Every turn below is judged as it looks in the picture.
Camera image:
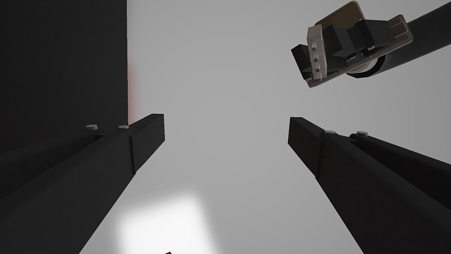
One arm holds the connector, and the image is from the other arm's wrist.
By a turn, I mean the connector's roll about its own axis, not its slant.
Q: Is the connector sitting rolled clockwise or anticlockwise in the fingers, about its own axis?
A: Clockwise
